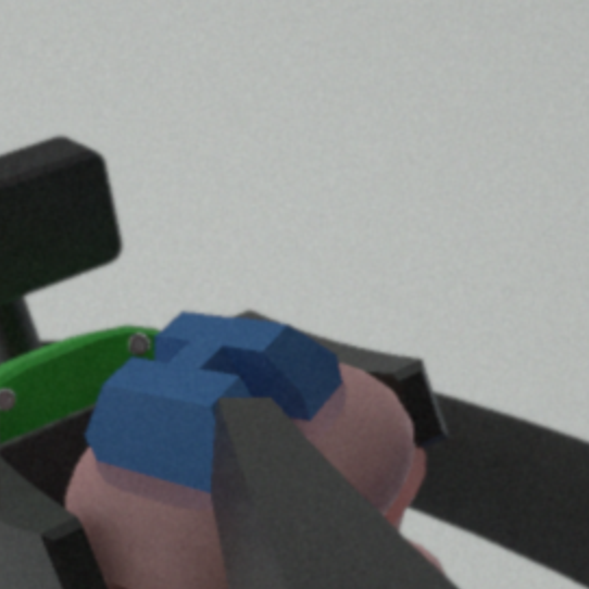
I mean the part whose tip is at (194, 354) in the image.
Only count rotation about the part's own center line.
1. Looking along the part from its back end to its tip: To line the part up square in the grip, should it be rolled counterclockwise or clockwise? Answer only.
counterclockwise
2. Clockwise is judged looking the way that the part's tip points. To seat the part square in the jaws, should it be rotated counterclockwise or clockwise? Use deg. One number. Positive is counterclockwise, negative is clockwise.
24
